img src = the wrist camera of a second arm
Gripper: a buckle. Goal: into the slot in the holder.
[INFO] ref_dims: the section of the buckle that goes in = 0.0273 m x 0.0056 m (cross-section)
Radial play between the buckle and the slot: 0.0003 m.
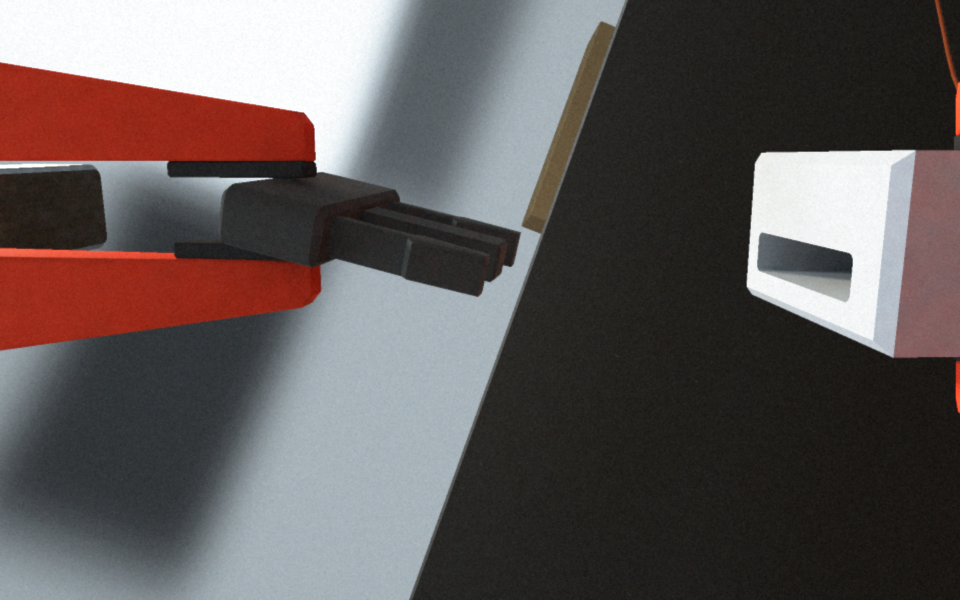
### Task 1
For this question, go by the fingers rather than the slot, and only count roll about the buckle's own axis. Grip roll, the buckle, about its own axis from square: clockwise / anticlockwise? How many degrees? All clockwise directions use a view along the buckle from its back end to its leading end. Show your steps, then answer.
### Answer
Across its leading end, its midline runs from [497, 279] to [505, 243]
Square in the fingers, that would run from [497, 279] to [505, 242]
So it's rolled about 2° clockwise
Answer: 2° clockwise
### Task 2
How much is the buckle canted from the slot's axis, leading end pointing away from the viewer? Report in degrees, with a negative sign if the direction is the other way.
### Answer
-14
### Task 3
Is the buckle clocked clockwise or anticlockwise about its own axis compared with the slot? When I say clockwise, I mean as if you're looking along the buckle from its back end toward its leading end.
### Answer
clockwise
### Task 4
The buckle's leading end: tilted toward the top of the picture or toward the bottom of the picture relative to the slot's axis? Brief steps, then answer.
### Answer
Leading end at [501, 261]
30 mm back along its center line: [314, 213]
If it were straight, that would be at [293, 262]
The difference has a component of 51.2 px toward the top of the picture
At about 6.76 px/mm, that's 51.2 / 6.76 = 7.6 mm
Its back end leans asin(7.6 / 30) = 15° that way, so its leading end points toward the bottom of the picture
Answer: down
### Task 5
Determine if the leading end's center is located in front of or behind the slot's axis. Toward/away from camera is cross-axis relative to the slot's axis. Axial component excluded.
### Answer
behind
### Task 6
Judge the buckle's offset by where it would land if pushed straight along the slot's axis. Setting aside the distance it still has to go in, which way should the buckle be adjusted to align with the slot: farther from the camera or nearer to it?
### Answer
Nearer
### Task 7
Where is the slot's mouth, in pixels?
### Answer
[798, 263]
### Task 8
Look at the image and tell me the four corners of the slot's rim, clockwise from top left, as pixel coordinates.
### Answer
[759, 231], [854, 253], [849, 304], [756, 270]
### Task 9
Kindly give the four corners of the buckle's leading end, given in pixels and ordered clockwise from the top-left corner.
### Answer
[485, 257], [521, 231], [513, 264], [477, 297]
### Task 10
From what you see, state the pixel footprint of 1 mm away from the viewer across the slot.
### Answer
3.3
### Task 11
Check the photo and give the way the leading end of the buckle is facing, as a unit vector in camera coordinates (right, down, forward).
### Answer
[0.95, 0.26, -0.18]
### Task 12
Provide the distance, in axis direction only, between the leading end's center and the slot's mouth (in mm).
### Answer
41.5
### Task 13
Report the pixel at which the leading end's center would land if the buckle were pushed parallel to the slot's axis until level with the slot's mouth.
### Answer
[781, 259]
